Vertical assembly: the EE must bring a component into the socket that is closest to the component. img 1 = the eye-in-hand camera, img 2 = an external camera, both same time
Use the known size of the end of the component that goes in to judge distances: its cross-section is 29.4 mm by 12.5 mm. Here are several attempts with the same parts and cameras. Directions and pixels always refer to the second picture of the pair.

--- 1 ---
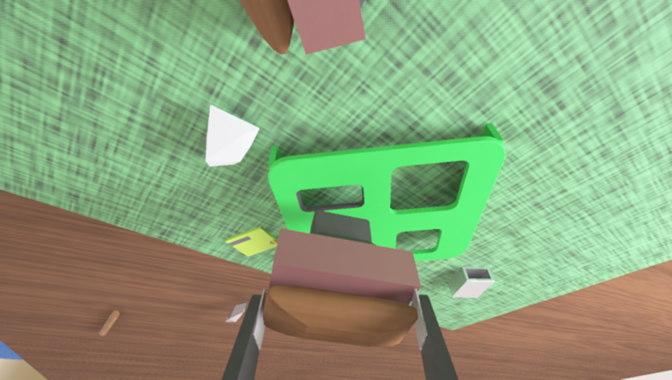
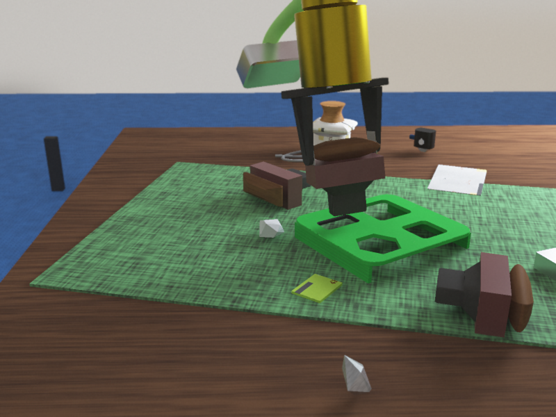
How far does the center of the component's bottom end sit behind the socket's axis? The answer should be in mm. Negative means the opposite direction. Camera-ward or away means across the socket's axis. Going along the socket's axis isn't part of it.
-3.6
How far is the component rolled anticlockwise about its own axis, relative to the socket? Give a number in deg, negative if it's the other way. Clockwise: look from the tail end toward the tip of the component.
-20
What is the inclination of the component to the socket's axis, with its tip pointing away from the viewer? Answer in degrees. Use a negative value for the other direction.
-8
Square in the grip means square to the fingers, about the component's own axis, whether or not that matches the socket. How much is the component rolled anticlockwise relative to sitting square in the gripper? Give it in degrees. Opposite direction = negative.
-14
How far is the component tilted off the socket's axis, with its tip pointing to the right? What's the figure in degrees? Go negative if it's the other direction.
7
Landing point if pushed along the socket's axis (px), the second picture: (347, 224)
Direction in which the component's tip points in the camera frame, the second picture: [0.11, 0.96, 0.24]

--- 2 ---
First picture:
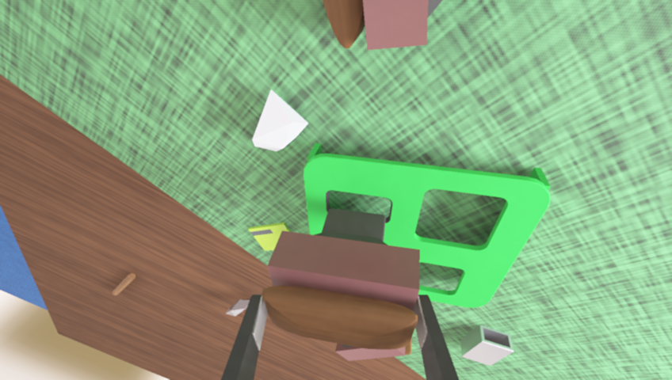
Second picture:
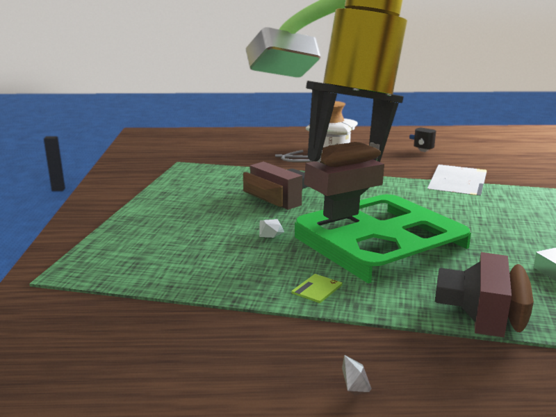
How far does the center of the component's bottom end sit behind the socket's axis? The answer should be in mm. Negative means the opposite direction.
-1.6
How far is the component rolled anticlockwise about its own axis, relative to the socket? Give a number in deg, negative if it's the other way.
0
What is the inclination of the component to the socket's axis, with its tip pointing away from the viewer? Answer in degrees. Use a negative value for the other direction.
-1
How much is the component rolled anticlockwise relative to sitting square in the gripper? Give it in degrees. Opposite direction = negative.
0
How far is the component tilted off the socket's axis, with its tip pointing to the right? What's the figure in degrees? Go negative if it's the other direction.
-2
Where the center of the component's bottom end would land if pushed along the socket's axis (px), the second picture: (340, 222)
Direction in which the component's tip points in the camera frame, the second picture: [-0.04, 0.93, 0.38]

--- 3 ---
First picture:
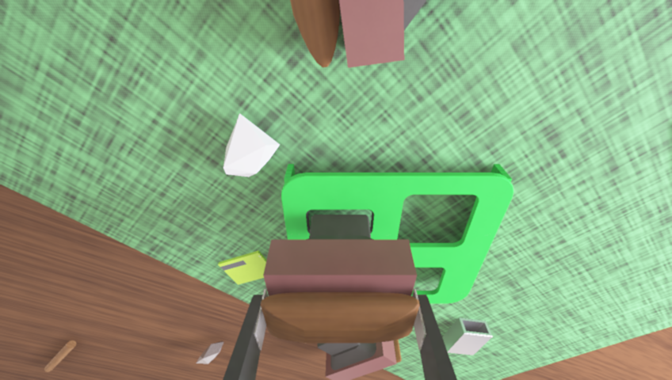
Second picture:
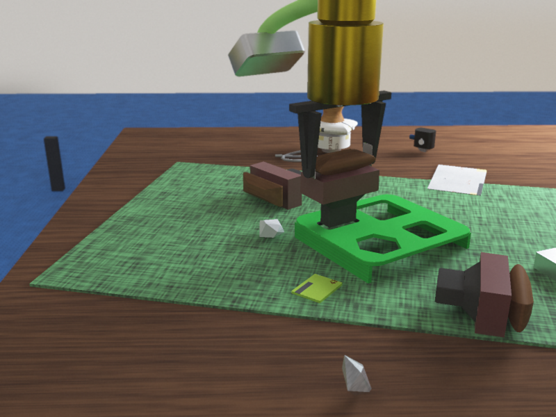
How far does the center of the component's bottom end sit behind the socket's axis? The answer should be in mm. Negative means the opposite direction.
0.0
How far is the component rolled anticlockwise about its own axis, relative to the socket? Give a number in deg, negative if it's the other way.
0
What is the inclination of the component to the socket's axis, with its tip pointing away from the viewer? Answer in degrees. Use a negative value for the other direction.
0
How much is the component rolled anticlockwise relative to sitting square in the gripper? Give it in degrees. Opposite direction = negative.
0
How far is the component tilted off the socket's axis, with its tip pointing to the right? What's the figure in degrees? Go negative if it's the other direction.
0
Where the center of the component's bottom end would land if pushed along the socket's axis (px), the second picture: (338, 221)
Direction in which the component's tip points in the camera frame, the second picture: [0.00, 0.92, 0.39]
